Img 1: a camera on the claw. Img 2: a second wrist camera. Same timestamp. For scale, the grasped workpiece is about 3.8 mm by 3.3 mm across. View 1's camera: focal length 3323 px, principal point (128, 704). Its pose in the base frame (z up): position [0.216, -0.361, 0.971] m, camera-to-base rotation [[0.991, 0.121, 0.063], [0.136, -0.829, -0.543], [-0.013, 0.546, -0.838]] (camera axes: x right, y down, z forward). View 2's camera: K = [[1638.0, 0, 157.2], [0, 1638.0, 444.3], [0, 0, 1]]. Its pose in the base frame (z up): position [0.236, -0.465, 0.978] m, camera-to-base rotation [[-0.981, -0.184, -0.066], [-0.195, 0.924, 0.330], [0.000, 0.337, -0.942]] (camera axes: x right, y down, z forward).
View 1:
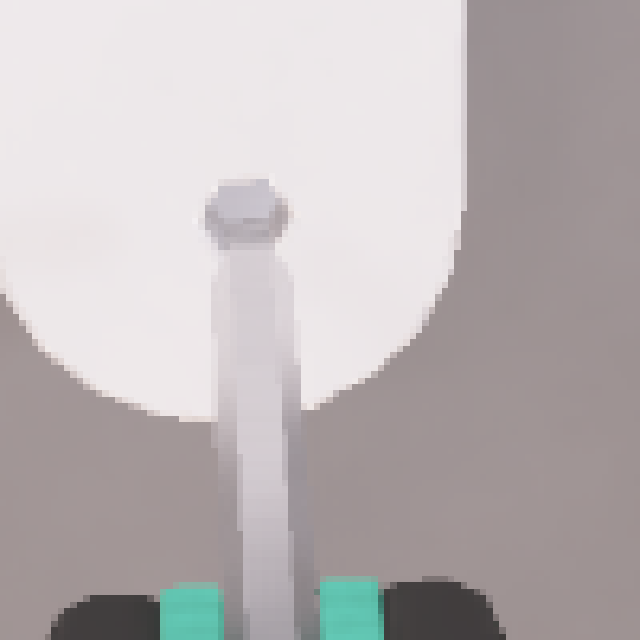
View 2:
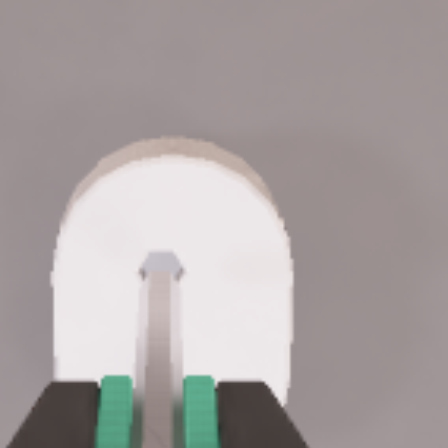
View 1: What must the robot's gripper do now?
It's lined up and straight, so slide it straight in.
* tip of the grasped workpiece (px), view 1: (251, 275)
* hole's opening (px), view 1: (245, 221)
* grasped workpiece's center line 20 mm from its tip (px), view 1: (262, 483)
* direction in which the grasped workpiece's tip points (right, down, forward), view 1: [0.01, -0.54, 0.84]
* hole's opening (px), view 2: (161, 272)
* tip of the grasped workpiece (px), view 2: (160, 287)
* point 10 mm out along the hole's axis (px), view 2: (162, 298)
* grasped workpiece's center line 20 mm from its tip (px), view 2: (159, 349)
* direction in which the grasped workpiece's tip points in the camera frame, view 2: [0.01, -0.34, 0.94]
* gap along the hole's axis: 6.0 mm
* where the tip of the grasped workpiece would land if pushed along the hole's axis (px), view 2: (160, 272)
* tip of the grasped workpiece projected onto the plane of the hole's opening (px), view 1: (249, 221)
